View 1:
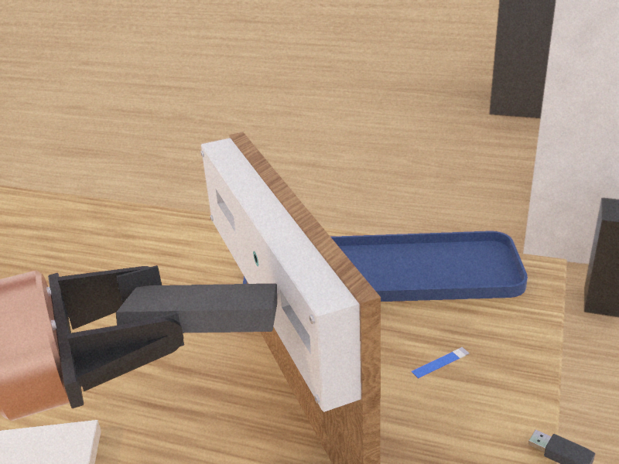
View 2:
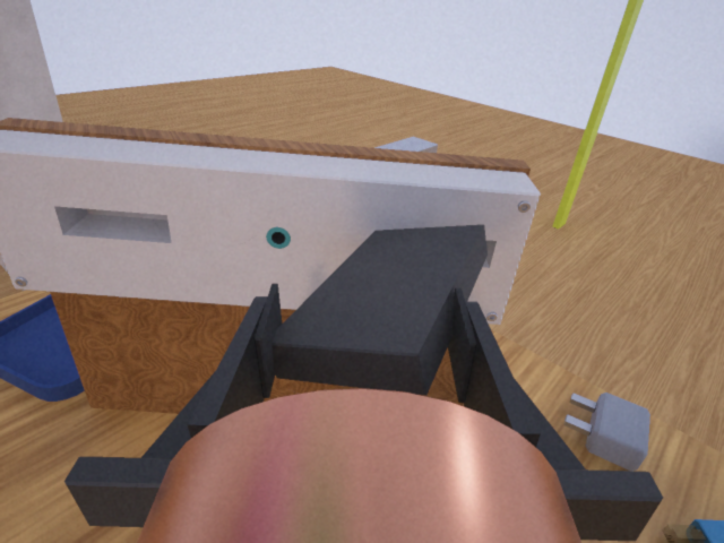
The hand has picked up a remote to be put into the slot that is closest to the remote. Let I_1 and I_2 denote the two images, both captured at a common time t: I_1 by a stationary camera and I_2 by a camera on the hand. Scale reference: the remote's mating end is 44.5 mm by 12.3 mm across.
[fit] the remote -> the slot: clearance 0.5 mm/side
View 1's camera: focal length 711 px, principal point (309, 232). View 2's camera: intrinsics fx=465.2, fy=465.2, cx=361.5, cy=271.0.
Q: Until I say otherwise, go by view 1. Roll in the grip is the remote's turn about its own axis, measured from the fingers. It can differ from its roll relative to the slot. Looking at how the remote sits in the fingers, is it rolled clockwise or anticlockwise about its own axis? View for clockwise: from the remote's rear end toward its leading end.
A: Anticlockwise

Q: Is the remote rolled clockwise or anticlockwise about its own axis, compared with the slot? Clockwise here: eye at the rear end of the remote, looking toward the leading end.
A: Anticlockwise

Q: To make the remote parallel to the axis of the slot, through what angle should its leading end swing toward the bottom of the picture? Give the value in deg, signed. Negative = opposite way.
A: -15.4

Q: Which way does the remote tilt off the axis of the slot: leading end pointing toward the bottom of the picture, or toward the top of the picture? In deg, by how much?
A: Down, 15.4°

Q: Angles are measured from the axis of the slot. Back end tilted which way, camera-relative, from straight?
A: Away from the camera.

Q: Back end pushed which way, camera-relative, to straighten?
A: Toward the camera.

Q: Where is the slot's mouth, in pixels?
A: (294, 320)

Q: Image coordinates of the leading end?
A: (274, 306)

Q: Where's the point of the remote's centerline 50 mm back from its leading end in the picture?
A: (184, 307)

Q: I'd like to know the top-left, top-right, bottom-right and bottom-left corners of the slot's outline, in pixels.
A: (279, 289), (309, 336), (311, 355), (281, 307)

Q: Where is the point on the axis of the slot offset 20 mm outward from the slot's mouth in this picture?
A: (260, 331)

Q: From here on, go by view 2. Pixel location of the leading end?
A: (429, 241)

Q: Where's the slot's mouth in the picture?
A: (439, 250)

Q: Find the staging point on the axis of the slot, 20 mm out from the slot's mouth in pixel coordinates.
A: (446, 276)

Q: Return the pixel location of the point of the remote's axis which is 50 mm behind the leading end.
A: (383, 305)

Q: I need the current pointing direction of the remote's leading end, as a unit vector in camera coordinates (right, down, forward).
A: [0.40, -0.45, 0.80]

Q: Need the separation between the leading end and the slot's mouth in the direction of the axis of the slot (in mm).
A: 8.7 mm

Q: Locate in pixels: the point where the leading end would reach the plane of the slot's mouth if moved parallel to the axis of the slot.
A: (427, 231)

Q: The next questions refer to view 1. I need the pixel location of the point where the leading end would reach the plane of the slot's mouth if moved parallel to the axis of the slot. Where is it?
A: (289, 301)

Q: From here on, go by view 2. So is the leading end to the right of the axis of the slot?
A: No

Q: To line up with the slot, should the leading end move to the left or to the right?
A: Right

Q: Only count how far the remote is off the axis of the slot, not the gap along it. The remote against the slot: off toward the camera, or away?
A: toward the camera

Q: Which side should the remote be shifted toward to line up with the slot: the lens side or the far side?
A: the far side
